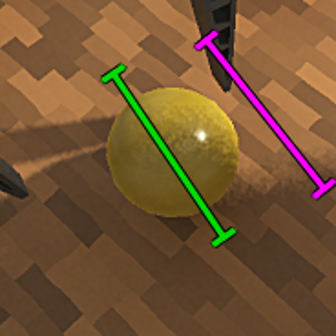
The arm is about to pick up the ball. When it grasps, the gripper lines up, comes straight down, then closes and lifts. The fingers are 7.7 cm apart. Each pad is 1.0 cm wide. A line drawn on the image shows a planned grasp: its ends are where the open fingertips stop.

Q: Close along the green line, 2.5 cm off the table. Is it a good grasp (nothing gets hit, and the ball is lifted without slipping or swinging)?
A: Yes.
